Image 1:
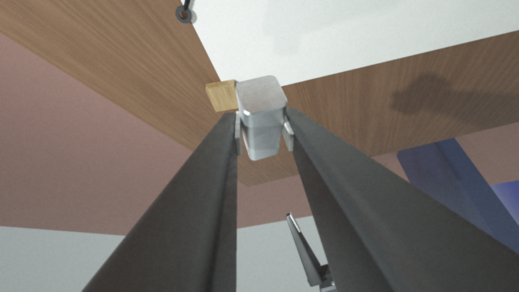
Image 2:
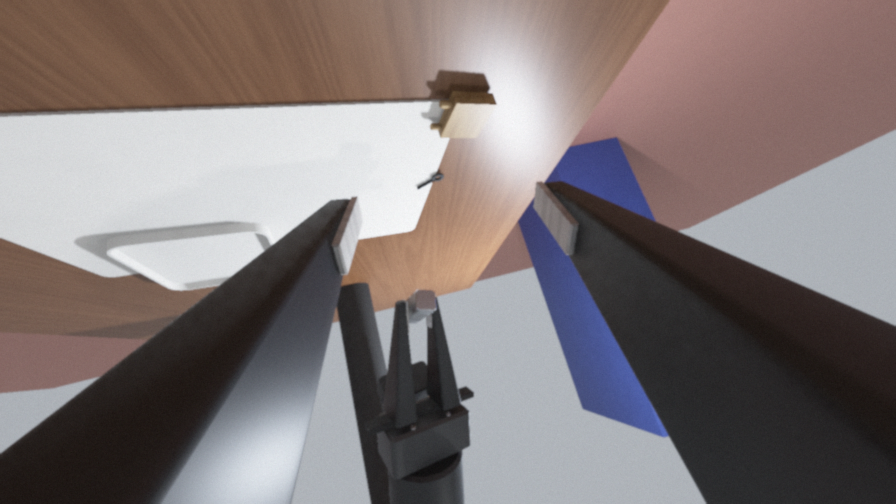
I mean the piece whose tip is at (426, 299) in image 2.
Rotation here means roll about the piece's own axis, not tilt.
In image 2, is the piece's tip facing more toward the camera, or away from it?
toward

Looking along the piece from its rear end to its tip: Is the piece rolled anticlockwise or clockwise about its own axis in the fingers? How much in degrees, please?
anticlockwise, 12 degrees
